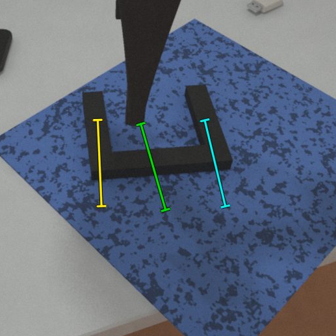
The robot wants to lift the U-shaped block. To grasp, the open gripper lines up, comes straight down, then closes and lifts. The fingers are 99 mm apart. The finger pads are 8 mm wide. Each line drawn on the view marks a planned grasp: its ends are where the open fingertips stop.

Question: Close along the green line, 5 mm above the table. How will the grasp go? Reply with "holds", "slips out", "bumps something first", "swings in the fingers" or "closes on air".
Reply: holds
